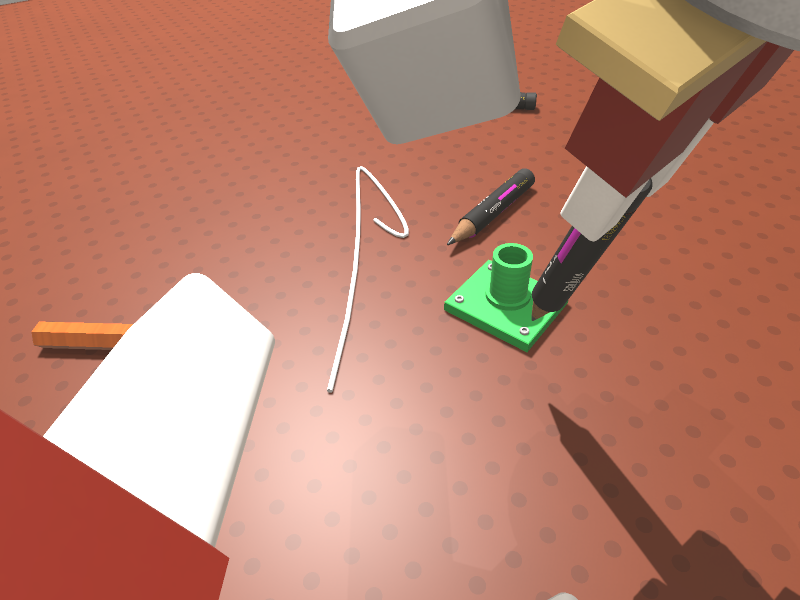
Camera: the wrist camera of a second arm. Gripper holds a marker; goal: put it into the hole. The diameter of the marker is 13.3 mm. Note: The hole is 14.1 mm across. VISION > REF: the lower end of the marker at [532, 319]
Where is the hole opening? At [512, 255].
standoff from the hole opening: 1.3 mm
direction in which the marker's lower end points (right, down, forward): [-0.09, 0.47, 0.88]
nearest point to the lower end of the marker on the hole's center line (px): [513, 253]
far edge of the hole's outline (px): [514, 246]
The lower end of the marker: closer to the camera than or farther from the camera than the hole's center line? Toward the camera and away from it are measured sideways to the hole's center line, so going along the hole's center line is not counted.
closer
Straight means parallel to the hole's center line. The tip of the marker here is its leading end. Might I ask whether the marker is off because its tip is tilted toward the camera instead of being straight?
No
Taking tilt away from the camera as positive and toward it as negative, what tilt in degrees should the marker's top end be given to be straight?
+16°
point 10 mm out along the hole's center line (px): [515, 238]
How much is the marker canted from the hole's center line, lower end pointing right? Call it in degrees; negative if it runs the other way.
-12
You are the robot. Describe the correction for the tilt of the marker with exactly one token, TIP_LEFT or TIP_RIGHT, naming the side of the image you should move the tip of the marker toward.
TIP_RIGHT
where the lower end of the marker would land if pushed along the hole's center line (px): [532, 321]
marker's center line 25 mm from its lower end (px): [552, 290]
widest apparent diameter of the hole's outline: 30 px
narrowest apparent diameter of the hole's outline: 18 px
